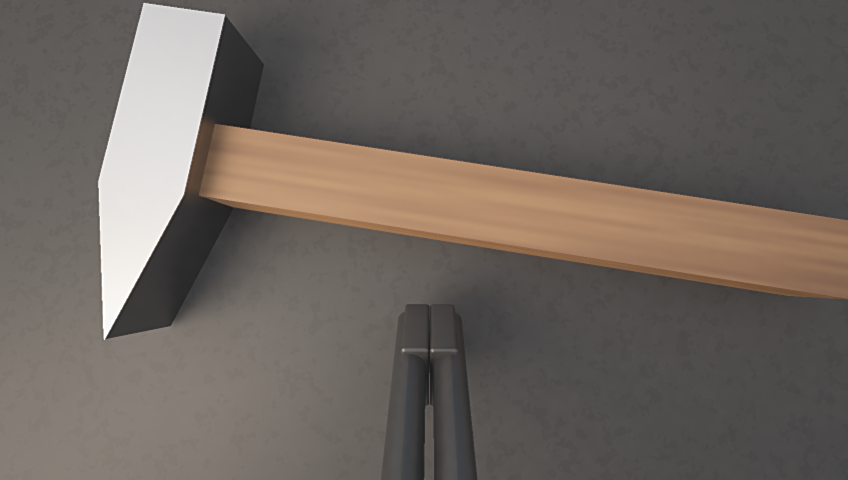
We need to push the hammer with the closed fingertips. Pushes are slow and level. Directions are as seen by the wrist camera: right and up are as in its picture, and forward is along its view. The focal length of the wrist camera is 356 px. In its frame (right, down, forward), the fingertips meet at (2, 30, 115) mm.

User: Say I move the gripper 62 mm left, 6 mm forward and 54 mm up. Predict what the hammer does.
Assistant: It slides, and turns counterclockwise by about 20° (seen from above).
